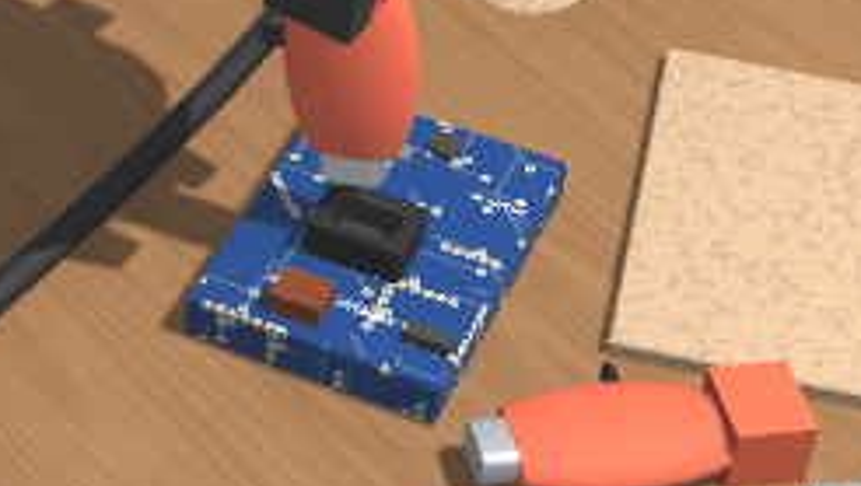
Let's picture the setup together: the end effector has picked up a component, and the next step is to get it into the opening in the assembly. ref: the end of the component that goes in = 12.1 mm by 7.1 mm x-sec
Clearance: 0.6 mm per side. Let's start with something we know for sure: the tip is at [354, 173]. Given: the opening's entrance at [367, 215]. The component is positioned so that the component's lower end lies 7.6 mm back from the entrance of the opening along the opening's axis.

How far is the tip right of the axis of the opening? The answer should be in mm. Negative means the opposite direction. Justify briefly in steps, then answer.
Tip at [354, 173], opening at [367, 215]
Gap along the axis ≈ 7.6 mm
Pushed straight in, it lands at [350, 203]
Its miss has a component of 18.7 px left
Scale that way ≈ 5.37 px/mm
Offset = 18.7 / 5.37 = 3.5 mm
So: -3.5

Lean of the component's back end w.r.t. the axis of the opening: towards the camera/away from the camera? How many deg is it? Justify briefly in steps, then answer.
Tip at [354, 173]
20 mm back along its center line: [352, 87]
If it were straight, that would be at [365, 91]
The difference has a component of 2.8 px away from the camera
At about 3.52 px/mm, that's 2.8 / 3.52 = 0.8 mm
Its back end leans asin(0.8 / 20) = 2° that way, so its tip points towards the camera
So: Away, 2°

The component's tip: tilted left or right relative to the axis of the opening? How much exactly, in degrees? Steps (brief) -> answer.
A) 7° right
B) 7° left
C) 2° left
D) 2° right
Tip at [354, 173]
20 mm back along its center line: [352, 87]
If it were straight, that would be at [365, 91]
The difference has a component of 13.5 px left
At about 5.53 px/mm, that's 13.5 / 5.53 = 2.4 mm
Its back end leans asin(2.4 / 20) = 7° that way, so its tip points right
So: A

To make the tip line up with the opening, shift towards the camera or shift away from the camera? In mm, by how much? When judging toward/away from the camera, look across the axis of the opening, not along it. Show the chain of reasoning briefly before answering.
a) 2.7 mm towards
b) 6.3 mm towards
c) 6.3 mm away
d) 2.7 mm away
Tip at [354, 173], opening at [367, 215]
Gap along the axis ≈ 7.6 mm
Pushed straight in, it lands at [350, 203]
Its miss has a component of 9.7 px away from the camera
Scale that way ≈ 3.57 px/mm
Offset = 9.7 / 3.57 = 2.7 mm
So: a
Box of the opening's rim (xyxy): [331, 195, 403, 236]
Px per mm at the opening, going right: 5.4
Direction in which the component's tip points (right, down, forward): [0.09, 0.78, 0.62]
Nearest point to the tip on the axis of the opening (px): [371, 185]
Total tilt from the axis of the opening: 7°
